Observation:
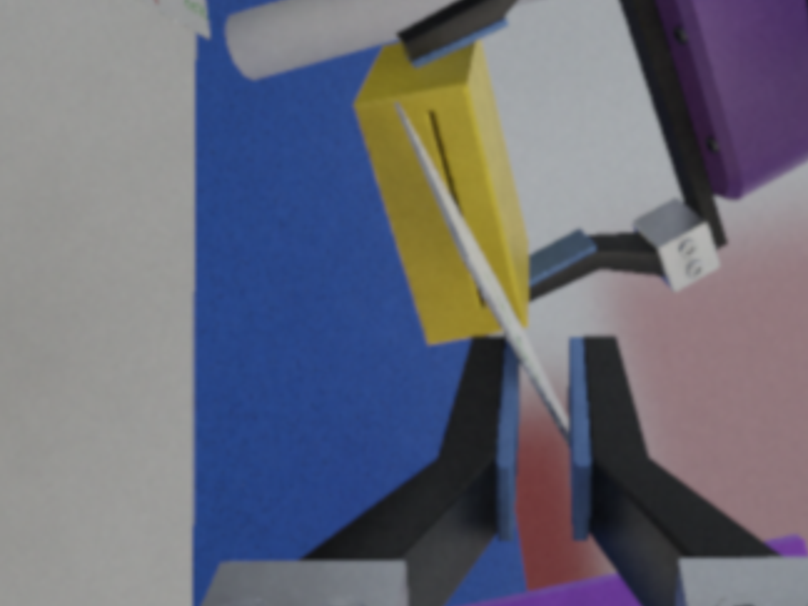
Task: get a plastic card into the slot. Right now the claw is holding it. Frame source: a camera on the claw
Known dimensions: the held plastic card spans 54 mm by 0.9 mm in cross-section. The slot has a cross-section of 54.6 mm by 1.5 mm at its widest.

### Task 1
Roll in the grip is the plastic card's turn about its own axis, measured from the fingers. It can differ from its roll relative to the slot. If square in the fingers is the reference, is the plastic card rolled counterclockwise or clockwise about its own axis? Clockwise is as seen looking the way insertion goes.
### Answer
counterclockwise

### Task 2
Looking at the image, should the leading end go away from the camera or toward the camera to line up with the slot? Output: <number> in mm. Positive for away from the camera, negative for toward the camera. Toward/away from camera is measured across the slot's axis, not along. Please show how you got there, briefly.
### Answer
Leading end at (452, 204), slot at (458, 214)
Gap along the axis ≈ 7.7 mm
Pushed straight in, it lands at (455, 188)
Its miss has a component of 25.9 px toward the camera
Scale that way ≈ 3.69 px/mm
Offset = 25.9 / 3.69 = 7.0 mm
Final answer: 7.0

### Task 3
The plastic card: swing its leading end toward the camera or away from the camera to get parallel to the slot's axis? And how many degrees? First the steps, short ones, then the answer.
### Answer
Leading end at (452, 204)
50 mm back along its center line: (499, 301)
If it were straight, that would be at (426, 348)
The difference has a component of 48.4 px toward the camera
At about 4.76 px/mm, that's 48.4 / 4.76 = 10.2 mm
Its tail end leans asin(10.2 / 50) = 12° that way, so its leading end points away from the camera
Final answer: toward, 12 degrees

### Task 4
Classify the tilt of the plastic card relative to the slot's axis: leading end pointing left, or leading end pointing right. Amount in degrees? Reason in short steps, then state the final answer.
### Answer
Leading end at (452, 204)
50 mm back along its center line: (499, 301)
If it were straight, that would be at (426, 348)
The difference has a component of 63.3 px right
At about 5.83 px/mm, that's 63.3 / 5.83 = 10.9 mm
Its tail end leans asin(10.9 / 50) = 13° that way, so its leading end points left
Final answer: left, 13 degrees

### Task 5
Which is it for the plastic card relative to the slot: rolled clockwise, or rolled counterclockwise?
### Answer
counterclockwise

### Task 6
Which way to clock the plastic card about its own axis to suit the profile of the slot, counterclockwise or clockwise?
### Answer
clockwise
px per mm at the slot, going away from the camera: 3.6
